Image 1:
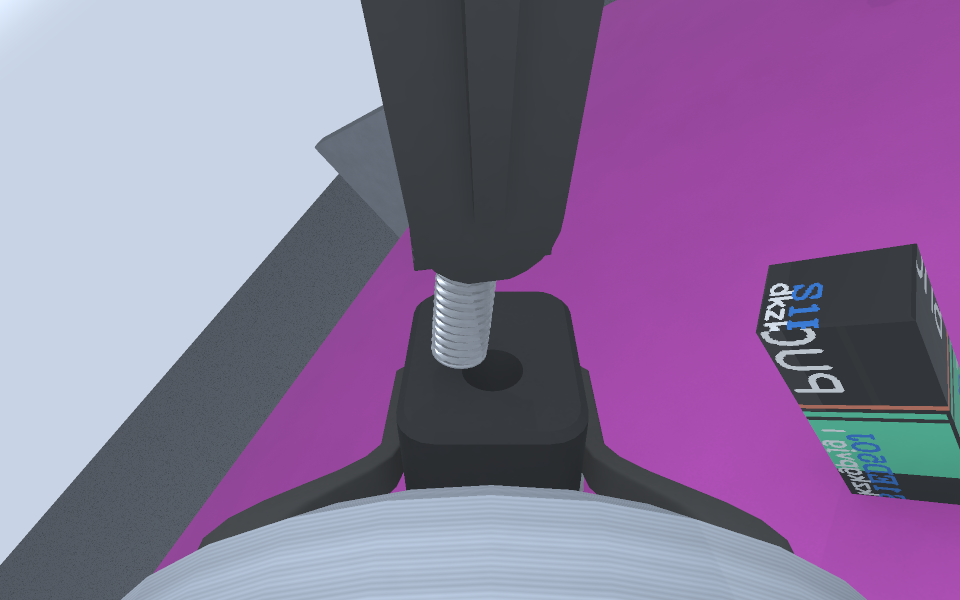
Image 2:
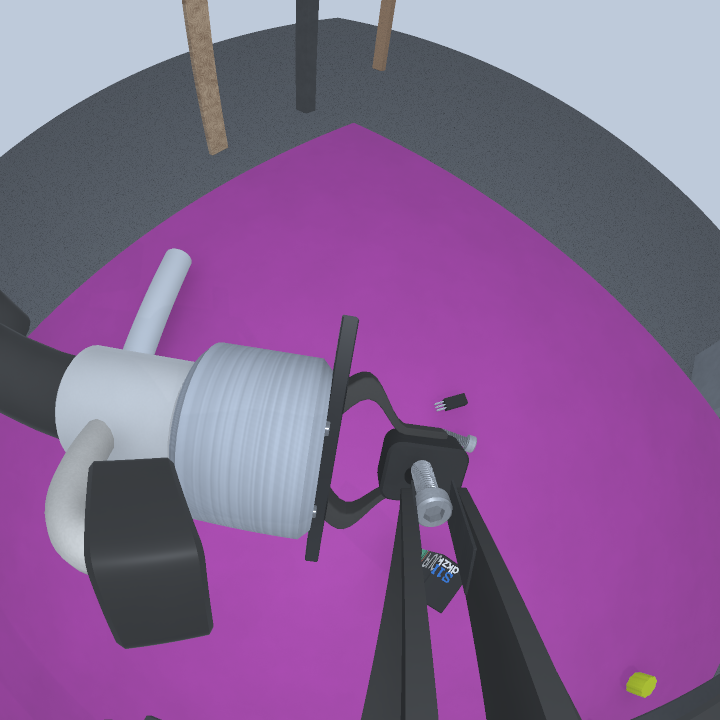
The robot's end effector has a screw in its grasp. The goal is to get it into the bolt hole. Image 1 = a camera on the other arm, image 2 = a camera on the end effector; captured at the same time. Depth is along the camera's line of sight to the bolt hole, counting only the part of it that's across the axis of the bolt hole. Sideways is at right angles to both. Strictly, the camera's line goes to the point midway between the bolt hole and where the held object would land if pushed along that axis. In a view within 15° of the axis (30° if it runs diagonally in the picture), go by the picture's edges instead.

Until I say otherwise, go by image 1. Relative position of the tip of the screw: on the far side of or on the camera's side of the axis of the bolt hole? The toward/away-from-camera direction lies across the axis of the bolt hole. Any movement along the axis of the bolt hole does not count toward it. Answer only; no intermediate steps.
Far side
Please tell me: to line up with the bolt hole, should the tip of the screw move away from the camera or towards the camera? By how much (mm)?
0.8 mm towards
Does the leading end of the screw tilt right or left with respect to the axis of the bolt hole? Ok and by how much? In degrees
6° left
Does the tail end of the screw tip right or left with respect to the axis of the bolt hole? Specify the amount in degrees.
6° right
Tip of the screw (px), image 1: [459, 351]
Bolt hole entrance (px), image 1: [492, 369]
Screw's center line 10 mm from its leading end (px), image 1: [464, 292]
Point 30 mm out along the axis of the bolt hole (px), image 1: [491, 170]
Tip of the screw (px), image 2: [421, 468]
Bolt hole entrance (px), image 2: [415, 475]
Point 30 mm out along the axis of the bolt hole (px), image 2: [430, 519]
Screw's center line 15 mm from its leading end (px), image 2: [427, 492]
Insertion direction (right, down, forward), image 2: [-0.01, -0.21, 0.98]
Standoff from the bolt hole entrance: 2.8 mm
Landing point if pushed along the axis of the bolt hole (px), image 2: [419, 465]
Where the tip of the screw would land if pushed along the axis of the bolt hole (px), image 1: [459, 366]
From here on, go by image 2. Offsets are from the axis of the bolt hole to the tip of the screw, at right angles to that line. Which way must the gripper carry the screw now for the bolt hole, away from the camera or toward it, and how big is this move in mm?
Away from the camera, 3.6 mm.
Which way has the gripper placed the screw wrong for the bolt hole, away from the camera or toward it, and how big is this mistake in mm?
Toward the camera, 3.6 mm.
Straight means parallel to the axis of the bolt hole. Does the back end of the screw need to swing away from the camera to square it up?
No
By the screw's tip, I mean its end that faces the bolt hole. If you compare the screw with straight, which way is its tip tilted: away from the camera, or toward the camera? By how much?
Toward the camera, 6 degrees
